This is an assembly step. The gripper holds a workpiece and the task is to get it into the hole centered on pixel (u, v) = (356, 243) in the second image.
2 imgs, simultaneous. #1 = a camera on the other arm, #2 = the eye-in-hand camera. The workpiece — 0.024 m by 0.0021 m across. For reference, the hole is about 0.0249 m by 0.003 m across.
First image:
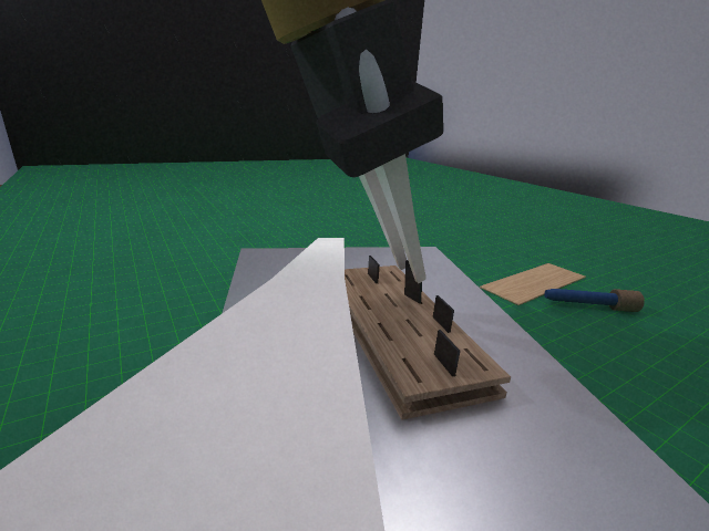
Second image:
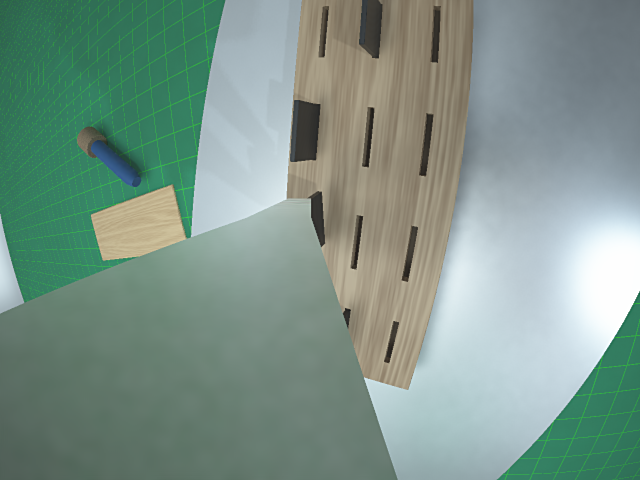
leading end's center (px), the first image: (412, 299)
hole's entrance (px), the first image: (390, 299)
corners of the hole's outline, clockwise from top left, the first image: (383, 293), (387, 293), (398, 306), (394, 307)
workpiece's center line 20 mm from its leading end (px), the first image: (413, 276)
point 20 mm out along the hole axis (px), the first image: (392, 279)
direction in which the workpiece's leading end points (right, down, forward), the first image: [-0.01, 0.97, 0.25]
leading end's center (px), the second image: (321, 217)
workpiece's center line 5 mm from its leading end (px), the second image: (316, 222)
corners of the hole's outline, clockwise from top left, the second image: (356, 214), (363, 216), (356, 269), (350, 268)
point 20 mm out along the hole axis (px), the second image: (340, 257)
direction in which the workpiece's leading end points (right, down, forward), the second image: [0.41, -0.41, 0.81]
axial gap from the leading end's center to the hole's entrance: 4.0 mm
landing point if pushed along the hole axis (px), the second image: (325, 215)
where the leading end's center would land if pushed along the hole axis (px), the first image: (411, 303)

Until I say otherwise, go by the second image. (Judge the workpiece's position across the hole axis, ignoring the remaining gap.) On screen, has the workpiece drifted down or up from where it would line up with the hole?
Up

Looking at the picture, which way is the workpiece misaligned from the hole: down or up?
Up

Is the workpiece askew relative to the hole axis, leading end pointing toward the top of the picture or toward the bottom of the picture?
up

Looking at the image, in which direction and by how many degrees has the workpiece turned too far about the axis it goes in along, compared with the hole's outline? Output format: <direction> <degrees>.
counterclockwise 5

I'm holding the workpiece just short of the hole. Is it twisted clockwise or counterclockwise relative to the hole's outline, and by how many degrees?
Counterclockwise, 5 degrees.
